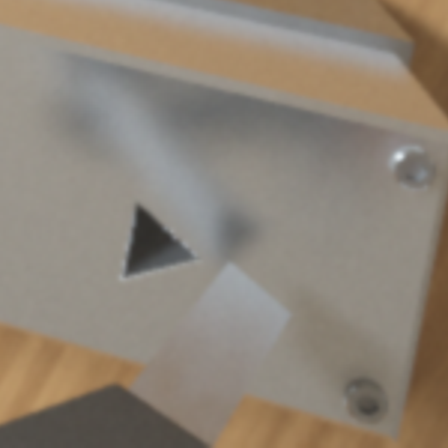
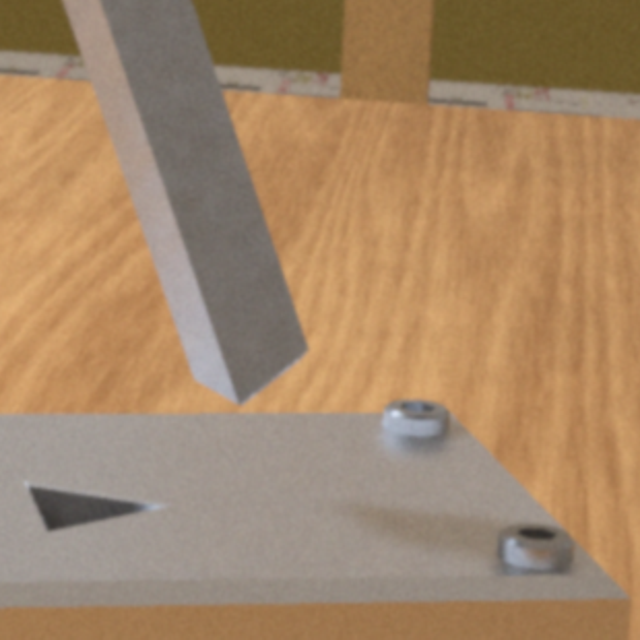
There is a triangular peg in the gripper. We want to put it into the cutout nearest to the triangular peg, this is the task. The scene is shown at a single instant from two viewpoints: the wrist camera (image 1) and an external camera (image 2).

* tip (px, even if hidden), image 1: (250, 301)
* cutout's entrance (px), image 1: (152, 247)
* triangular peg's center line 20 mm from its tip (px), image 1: (204, 368)
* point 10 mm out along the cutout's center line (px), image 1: (154, 282)
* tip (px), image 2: (249, 383)
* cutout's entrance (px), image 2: (82, 505)
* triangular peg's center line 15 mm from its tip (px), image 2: (186, 201)
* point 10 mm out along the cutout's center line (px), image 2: (87, 376)
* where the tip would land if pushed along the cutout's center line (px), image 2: (242, 501)
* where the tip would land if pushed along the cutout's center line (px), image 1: (243, 266)
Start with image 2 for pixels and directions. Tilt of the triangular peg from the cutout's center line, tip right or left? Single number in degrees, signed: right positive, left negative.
21
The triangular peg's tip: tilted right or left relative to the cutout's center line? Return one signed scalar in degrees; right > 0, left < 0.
21
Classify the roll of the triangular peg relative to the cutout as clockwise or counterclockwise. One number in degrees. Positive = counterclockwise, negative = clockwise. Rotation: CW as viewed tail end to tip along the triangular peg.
10
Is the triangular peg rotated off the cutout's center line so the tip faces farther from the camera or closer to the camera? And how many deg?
5° farther
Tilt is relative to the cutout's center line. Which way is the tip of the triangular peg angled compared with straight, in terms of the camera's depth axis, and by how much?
Away from the camera, 5°
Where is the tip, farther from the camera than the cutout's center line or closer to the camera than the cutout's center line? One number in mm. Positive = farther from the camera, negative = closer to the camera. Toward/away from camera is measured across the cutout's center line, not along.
3.1
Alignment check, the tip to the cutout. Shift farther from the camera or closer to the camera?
closer
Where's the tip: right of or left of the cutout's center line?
right
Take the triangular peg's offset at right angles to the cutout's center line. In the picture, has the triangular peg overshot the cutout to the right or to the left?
It has overshot to the right.
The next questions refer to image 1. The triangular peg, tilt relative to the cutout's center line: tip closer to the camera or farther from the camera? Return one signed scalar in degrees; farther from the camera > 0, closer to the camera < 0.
7
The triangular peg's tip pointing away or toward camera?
away
